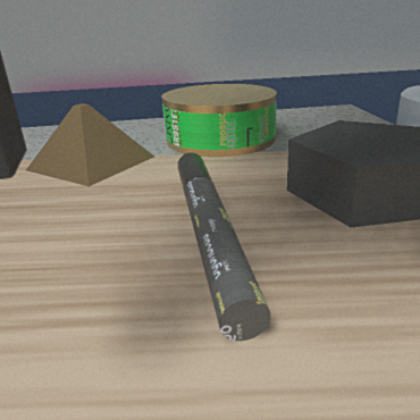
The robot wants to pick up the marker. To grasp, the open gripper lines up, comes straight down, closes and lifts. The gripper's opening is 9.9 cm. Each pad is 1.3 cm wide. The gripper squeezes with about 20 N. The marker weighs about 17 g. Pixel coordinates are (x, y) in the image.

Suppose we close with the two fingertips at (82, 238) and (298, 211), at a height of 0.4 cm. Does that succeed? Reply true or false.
true
